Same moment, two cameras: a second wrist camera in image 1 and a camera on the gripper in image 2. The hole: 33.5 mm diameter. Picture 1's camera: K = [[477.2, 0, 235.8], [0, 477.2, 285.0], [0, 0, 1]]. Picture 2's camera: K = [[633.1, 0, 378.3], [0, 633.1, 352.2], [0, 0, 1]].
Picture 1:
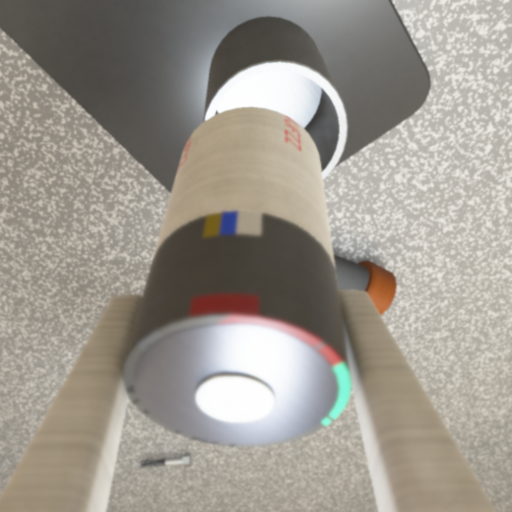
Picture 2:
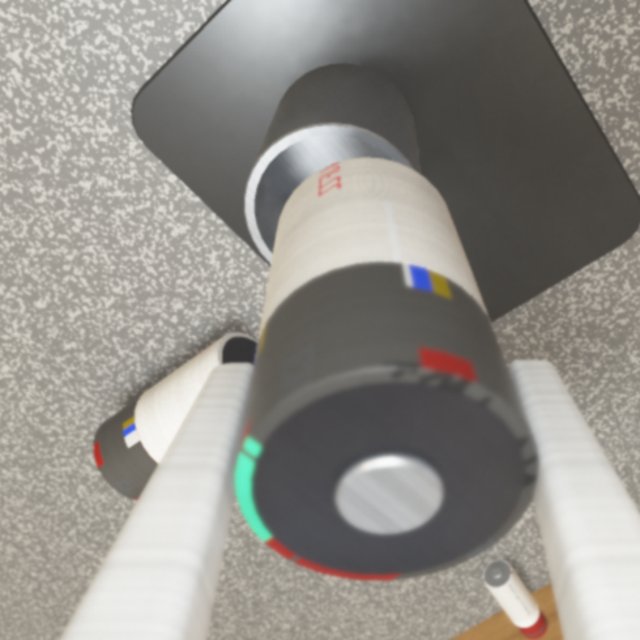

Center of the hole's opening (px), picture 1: [274, 138]
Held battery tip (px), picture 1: [250, 173]
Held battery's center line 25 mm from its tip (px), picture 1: [245, 239]
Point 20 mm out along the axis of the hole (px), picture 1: [280, 175]
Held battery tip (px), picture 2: [365, 244]
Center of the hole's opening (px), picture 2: [334, 215]
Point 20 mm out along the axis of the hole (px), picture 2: [328, 263]
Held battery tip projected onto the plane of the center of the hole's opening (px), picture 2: [367, 207]
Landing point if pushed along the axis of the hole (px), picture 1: [248, 144]

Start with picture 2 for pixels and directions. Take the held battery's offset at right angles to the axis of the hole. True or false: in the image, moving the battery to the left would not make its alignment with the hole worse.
True

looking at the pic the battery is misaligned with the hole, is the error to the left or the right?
to the right

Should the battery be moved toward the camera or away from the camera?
away from the camera

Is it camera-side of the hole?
Yes.

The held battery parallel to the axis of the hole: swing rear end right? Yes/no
No

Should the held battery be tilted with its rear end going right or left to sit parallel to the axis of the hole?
Left

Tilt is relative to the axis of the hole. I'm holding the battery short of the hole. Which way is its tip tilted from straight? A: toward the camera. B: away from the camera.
B

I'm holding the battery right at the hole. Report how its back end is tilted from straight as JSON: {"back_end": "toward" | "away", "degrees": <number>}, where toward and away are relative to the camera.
{"back_end": "toward", "degrees": 3}
